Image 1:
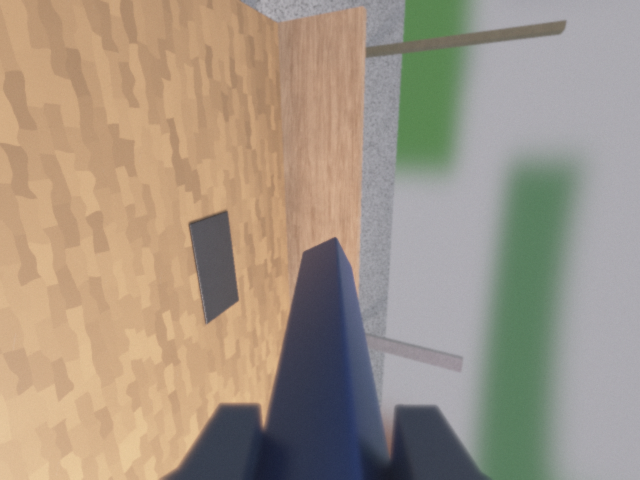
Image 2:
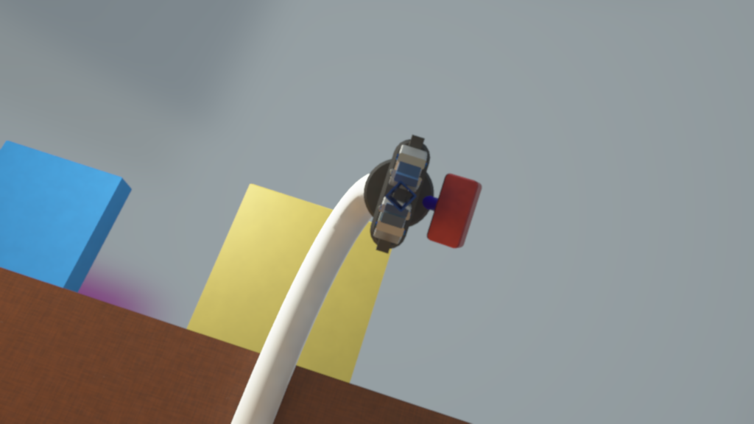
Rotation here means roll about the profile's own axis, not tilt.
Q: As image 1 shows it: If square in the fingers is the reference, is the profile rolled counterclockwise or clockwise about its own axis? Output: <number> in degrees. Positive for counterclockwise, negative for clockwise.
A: 26
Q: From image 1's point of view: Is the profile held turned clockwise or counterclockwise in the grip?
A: counterclockwise
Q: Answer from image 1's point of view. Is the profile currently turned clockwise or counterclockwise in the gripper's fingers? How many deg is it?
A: 26 degrees counterclockwise
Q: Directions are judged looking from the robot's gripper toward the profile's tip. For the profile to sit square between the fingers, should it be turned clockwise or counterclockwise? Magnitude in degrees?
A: 26 degrees clockwise
